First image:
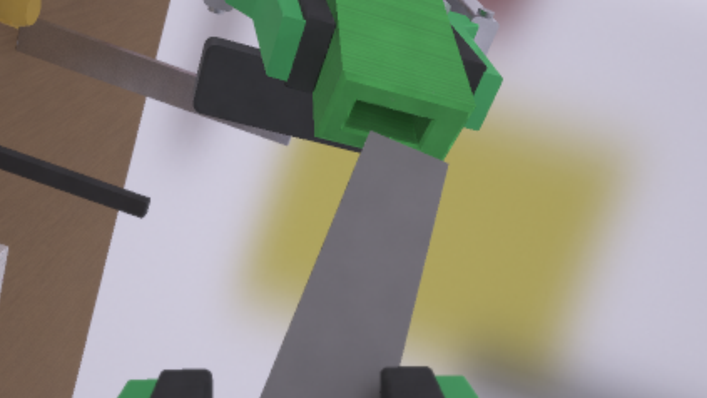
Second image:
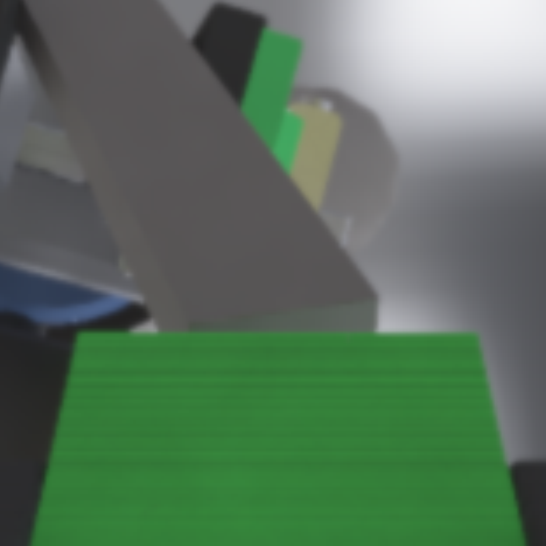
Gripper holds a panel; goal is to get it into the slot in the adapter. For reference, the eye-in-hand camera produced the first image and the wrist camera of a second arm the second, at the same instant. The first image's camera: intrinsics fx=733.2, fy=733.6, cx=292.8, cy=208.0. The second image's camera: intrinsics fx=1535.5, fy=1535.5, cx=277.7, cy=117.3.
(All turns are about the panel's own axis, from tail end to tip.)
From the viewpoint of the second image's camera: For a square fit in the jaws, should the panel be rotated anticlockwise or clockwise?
clockwise
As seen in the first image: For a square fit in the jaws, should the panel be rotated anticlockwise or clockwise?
anticlockwise
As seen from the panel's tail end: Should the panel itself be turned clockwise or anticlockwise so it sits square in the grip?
anticlockwise
